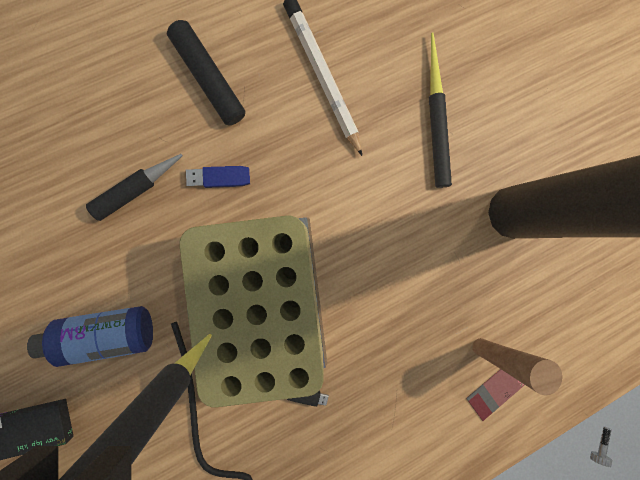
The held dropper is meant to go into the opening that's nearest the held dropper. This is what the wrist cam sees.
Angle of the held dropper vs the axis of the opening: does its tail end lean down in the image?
Yes
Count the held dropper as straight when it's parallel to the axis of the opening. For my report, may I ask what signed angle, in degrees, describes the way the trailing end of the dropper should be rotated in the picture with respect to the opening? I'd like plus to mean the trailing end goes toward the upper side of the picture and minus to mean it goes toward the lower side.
+6°
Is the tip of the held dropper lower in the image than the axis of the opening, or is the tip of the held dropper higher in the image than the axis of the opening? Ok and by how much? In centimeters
Lower, 0.3 cm
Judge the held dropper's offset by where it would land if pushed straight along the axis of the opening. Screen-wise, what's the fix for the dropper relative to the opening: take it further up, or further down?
Take it further up on the screen.
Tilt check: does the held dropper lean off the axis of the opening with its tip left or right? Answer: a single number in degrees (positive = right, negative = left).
1
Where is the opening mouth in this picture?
(222, 319)
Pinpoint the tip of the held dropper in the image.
(210, 335)
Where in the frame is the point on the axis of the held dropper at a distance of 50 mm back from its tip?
(174, 378)
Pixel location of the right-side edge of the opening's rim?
(233, 319)
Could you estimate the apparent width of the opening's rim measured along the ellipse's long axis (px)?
21 px
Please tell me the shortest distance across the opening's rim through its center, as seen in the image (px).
20 px
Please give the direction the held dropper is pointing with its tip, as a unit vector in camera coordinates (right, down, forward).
[0.01, -0.11, 0.99]
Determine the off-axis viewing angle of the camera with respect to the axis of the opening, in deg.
18°
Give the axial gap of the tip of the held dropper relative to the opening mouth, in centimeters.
2.8 cm
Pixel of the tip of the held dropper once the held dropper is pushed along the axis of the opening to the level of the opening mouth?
(222, 324)
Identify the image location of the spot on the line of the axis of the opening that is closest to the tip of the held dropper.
(210, 329)
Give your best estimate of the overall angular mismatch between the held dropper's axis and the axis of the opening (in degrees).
6°
